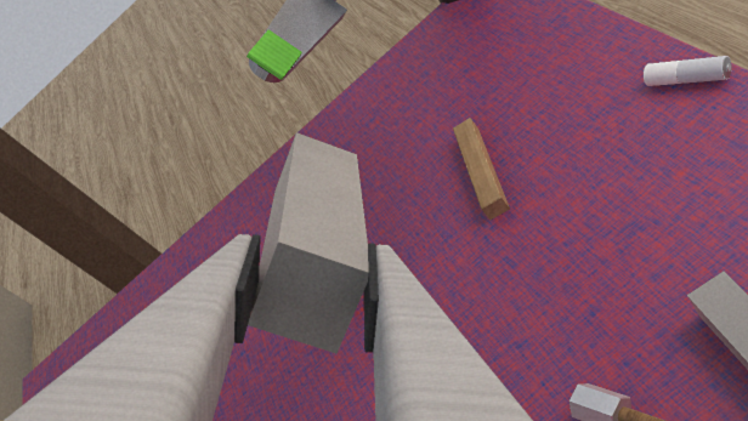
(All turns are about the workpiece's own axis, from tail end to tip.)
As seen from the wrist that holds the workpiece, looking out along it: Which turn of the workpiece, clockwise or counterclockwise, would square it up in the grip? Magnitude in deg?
Counterclockwise, 17°
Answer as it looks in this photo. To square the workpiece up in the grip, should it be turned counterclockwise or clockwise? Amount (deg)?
Counterclockwise, 17°
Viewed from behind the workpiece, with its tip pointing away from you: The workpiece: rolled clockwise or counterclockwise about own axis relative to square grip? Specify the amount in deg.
Clockwise, 17°
